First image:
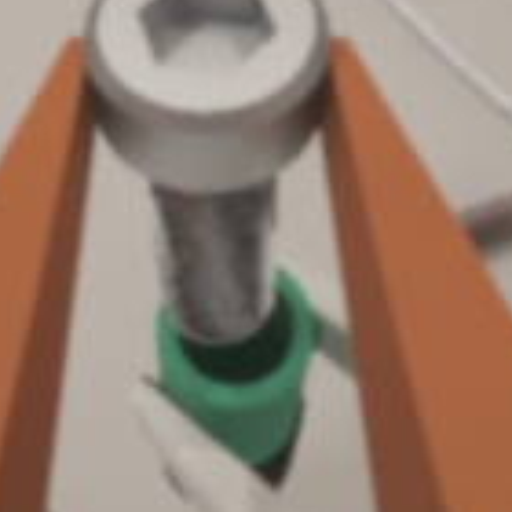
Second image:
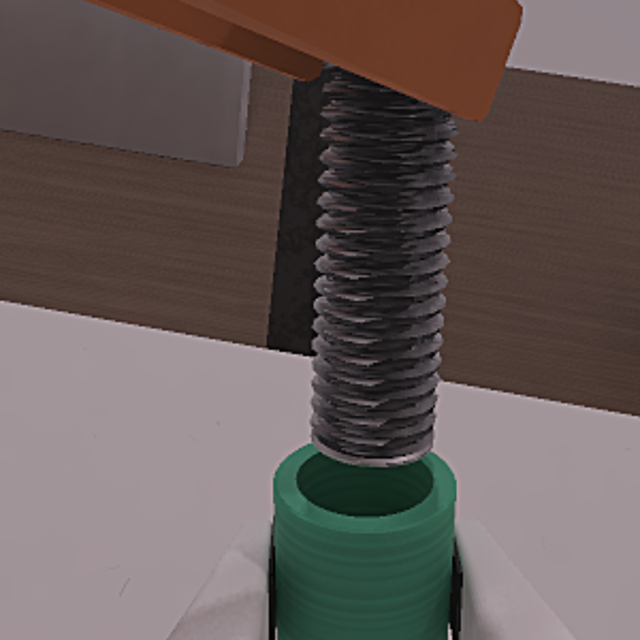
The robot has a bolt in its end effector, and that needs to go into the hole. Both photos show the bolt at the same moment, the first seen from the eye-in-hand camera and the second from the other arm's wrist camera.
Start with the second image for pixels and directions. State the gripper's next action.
Tilt the bolt's back end 4° nearer to the camera, pivoting on its leading end. Shift the bolt 0.10 cm to the left and 0.55 cm nearer to the camera. Then slide it straight in.
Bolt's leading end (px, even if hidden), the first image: [217, 294]
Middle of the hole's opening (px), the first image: [235, 325]
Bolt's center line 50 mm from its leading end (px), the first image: [210, 136]
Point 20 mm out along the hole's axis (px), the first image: [238, 282]
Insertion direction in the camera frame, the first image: [0.00, 0.57, 0.82]
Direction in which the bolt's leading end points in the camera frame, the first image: [0.03, 0.63, 0.77]
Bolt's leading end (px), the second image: [371, 441]
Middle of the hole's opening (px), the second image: [364, 478]
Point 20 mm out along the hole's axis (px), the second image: [366, 361]
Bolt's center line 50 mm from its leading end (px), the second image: [389, 123]
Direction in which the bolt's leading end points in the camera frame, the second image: [-0.04, 0.94, 0.35]
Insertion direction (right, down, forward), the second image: [0.00, 0.91, 0.42]
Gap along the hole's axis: 0.33 cm
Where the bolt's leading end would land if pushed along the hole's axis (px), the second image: [371, 460]
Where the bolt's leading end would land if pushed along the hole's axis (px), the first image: [216, 301]
